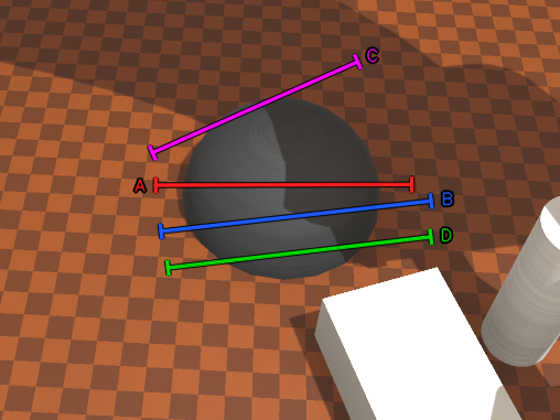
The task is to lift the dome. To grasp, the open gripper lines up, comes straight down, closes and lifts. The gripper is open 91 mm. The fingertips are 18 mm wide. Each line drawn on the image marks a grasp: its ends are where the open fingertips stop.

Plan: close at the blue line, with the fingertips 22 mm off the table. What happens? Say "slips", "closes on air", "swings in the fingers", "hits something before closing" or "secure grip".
slips
